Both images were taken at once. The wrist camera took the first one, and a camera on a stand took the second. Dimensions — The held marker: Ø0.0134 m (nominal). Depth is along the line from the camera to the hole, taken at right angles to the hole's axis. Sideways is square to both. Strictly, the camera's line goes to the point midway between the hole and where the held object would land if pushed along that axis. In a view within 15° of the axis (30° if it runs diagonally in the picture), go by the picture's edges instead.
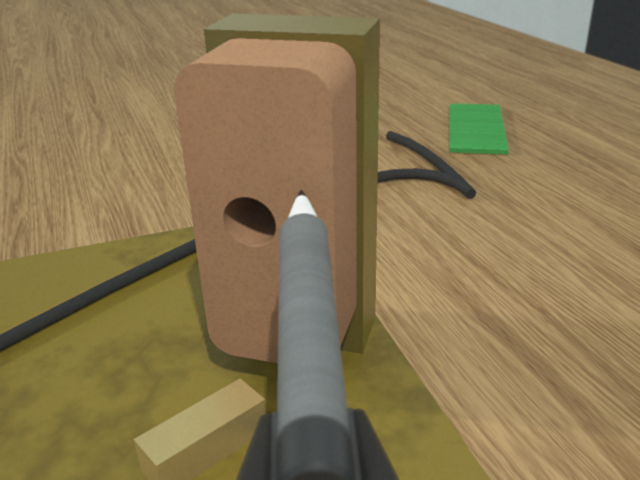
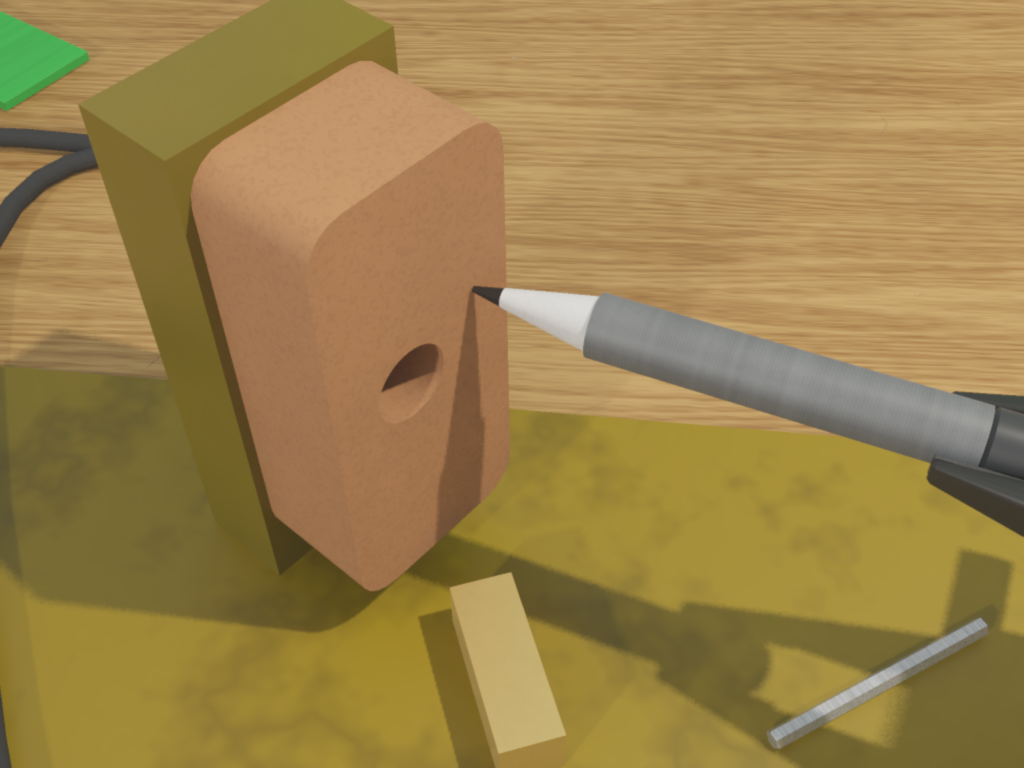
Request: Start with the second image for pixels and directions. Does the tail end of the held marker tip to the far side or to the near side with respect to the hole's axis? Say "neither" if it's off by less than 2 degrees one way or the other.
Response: far side
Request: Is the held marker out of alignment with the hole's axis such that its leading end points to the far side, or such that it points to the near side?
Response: near side
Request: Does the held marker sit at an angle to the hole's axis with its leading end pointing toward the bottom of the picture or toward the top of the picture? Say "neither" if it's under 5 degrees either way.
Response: down
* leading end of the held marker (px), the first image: x=301, y=191
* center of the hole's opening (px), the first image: x=249, y=222
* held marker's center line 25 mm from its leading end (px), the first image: x=303, y=231
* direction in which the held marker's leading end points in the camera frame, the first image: [-0.05, -0.51, 0.86]
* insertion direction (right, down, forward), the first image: [0.27, -0.49, 0.83]
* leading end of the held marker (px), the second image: x=473, y=288
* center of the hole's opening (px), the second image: x=411, y=383
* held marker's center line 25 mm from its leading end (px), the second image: x=589, y=323
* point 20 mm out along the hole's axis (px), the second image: x=484, y=433
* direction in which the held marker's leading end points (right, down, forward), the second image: [-0.92, -0.29, 0.25]
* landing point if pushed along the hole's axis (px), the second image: x=472, y=288
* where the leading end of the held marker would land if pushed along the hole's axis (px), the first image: x=301, y=191
